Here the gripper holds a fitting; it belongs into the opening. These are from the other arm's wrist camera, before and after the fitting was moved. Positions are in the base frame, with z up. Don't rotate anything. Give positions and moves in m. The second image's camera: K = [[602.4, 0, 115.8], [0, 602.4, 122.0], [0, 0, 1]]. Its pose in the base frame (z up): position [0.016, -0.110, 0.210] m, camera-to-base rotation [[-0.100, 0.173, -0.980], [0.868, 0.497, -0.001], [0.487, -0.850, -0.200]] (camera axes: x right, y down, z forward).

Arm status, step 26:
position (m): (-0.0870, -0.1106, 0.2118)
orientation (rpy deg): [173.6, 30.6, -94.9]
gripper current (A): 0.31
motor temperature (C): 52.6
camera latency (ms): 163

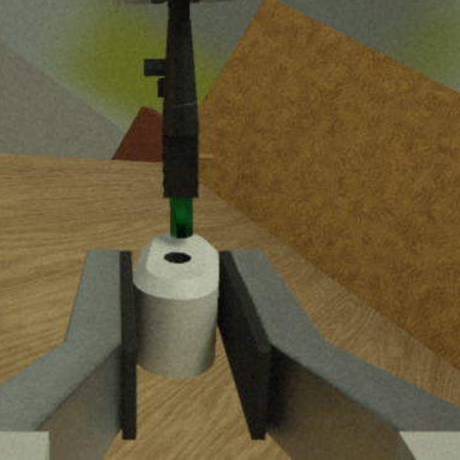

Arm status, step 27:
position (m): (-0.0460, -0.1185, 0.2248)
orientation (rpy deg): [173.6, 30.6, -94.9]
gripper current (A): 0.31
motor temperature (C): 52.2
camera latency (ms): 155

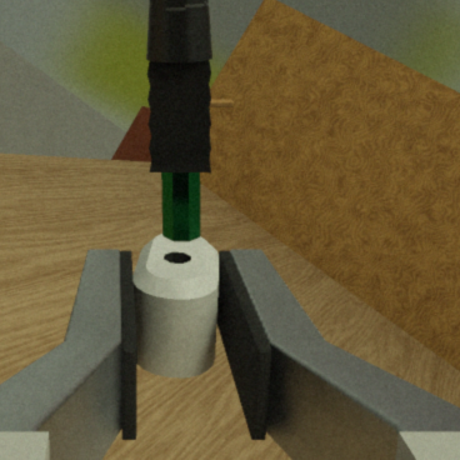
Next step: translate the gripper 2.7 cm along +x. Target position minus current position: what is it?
(0.0270, 0.0000, 0.0000)
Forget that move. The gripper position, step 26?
(-0.0870, -0.1106, 0.2118)
